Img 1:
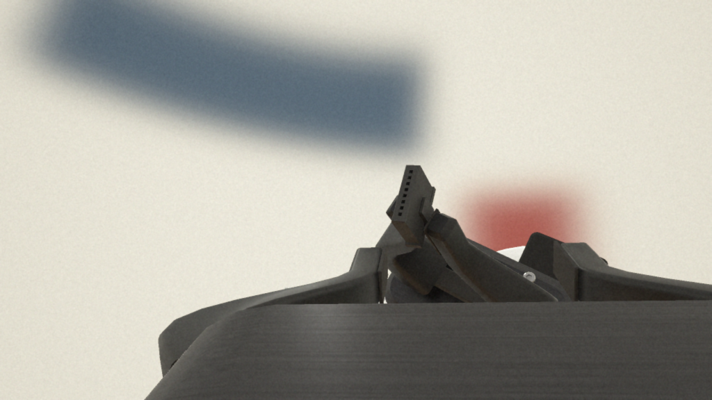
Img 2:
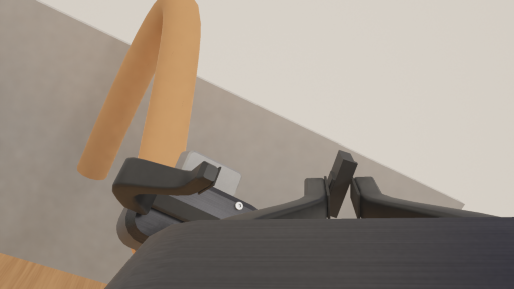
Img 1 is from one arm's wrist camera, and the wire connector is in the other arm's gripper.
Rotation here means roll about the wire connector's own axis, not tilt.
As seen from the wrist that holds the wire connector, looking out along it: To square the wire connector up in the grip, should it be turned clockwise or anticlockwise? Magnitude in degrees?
anticlockwise, 21°
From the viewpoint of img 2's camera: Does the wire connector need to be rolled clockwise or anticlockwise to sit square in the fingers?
anticlockwise
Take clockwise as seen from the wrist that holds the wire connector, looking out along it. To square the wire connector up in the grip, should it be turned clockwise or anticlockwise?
anticlockwise
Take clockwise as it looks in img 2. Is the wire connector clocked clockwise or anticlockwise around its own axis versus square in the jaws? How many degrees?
clockwise, 21°
